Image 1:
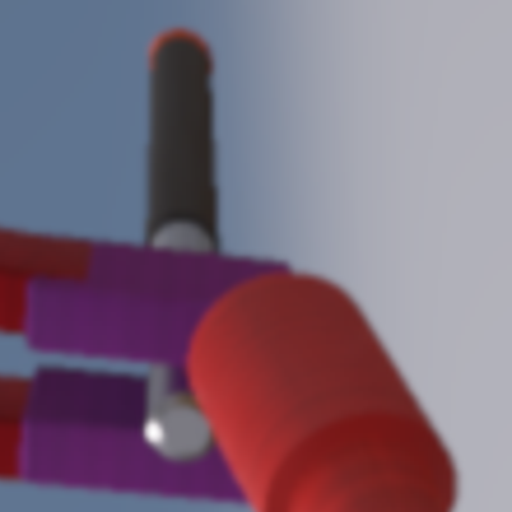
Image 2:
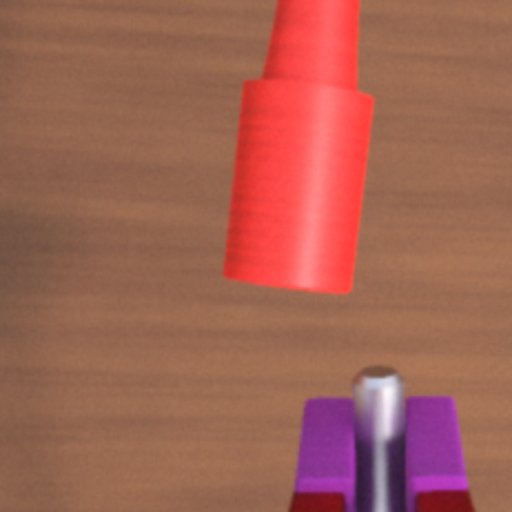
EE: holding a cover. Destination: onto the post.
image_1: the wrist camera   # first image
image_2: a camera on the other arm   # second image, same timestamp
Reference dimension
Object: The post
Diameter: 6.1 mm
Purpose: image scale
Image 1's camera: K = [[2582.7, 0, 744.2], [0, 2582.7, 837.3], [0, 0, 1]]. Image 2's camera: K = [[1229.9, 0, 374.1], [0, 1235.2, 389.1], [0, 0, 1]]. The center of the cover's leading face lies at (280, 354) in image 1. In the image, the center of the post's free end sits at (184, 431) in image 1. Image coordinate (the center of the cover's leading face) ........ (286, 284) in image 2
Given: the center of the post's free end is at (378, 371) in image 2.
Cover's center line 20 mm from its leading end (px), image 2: (306, 113)
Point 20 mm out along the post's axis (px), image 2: (375, 201)
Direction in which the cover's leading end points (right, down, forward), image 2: [-0.12, 0.99, 0.12]
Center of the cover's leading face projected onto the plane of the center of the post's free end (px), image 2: (290, 353)
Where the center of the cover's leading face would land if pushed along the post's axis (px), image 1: (276, 319)
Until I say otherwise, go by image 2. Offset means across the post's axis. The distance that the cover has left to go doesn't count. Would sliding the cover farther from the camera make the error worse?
Yes
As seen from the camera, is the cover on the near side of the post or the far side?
far
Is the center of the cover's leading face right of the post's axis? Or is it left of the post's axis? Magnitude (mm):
Left, 10.4 mm
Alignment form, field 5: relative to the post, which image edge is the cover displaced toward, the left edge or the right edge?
Left edge
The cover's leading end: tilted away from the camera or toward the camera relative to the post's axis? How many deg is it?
Toward, 14.3°
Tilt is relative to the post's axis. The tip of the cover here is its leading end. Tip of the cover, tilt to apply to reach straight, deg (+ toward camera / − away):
-14.3°
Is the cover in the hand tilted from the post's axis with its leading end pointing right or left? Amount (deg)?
Left, 8.7°
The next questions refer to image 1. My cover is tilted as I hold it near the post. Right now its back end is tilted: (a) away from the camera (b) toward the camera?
a
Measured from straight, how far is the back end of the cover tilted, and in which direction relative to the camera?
10.0°, away from the camera
